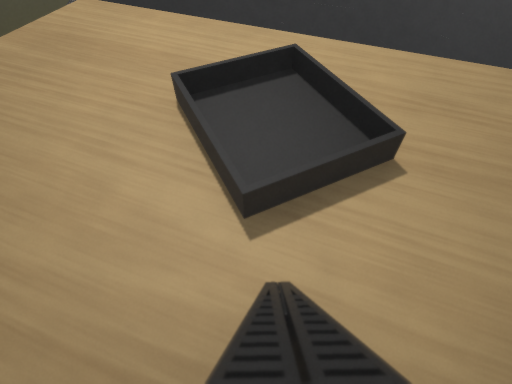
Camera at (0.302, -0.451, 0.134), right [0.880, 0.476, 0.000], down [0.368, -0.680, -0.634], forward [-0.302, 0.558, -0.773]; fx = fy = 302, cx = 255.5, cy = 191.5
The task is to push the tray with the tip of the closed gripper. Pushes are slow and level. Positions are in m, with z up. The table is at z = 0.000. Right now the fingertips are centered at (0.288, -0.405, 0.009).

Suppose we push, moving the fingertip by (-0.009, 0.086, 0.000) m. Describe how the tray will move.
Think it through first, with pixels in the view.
The push goes from (277, 293) to (327, 159).
In the view, it goes mostly up.
The center of mass is at (274, 118).
The push's line passes right of the center of mass.
Pushing up, right of the center of mass, turns it counterclockwise.
Answer: It slides, and turns counterclockwise by about 10° (seen from above).

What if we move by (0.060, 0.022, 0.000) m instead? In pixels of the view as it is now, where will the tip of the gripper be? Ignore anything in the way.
(436, 315)

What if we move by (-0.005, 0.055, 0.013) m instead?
(319, 181)

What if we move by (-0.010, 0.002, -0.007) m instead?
(258, 284)

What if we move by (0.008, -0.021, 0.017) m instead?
(275, 339)

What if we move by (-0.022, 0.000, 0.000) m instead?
(232, 269)
